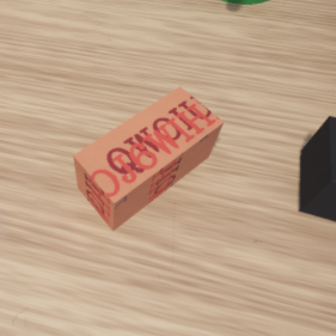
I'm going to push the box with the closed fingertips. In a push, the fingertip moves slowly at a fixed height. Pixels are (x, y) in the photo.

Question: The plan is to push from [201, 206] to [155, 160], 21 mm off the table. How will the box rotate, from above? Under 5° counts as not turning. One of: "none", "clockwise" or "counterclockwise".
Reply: none
